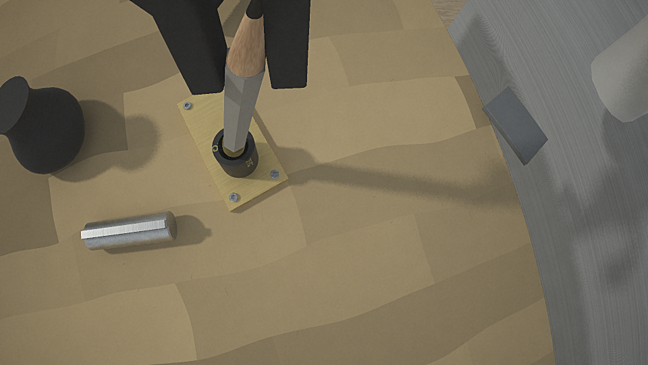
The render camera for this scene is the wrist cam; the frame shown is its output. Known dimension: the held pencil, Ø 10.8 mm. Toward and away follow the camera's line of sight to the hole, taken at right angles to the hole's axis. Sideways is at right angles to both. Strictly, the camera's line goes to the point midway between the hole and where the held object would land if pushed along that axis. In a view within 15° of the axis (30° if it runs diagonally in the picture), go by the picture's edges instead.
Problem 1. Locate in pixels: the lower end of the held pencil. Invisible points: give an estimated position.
(233, 146)

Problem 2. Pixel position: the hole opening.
(233, 145)

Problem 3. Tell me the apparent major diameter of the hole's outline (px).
31

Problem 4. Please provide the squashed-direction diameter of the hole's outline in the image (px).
29

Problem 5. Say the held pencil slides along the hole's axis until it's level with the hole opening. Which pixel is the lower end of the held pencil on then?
(234, 148)

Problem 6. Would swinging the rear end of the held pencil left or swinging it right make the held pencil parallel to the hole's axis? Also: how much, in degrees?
7.0 deg left

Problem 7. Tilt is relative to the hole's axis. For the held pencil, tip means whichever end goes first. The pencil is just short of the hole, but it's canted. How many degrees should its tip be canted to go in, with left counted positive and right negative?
-7.0°

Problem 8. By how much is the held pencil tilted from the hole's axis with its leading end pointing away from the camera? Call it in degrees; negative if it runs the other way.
9.4

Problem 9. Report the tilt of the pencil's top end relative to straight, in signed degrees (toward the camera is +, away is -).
+9.4°
